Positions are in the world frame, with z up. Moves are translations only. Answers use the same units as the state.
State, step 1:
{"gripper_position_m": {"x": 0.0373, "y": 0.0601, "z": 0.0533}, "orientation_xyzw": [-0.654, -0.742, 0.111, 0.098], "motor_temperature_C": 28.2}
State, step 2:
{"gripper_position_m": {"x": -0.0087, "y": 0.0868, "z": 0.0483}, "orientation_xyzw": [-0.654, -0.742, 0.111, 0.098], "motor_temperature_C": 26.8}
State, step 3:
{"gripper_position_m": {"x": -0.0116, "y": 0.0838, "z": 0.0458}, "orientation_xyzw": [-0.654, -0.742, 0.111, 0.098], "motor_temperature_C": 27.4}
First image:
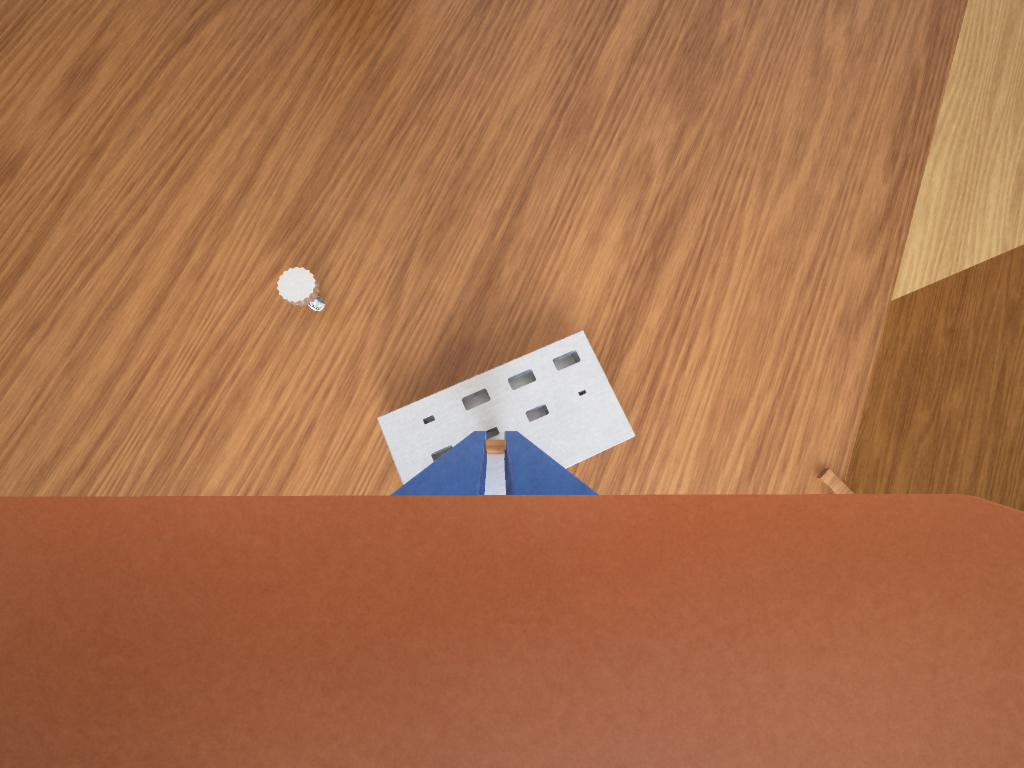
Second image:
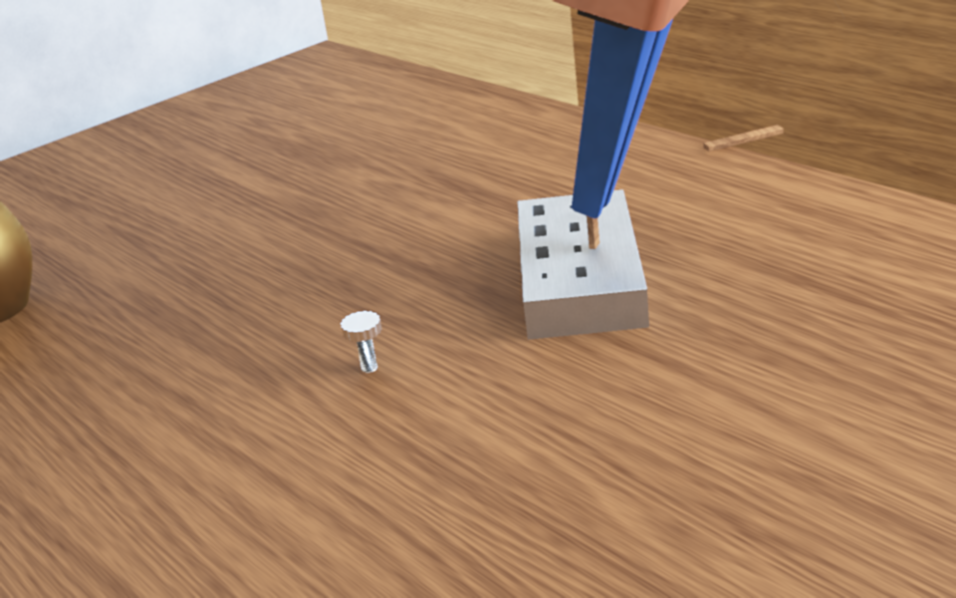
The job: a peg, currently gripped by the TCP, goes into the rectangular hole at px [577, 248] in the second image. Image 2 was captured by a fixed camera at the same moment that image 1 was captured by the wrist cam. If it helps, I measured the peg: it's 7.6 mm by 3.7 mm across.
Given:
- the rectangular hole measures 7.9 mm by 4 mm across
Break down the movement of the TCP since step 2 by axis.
{"x": -0.0029, "y": -0.0030, "z": -0.0025}
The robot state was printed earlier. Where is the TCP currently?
{"x": -0.0116, "y": 0.0838, "z": 0.0458}
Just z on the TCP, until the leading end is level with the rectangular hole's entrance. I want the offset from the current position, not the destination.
{"x": 0.0000, "y": 0.0000, "z": -0.0013}
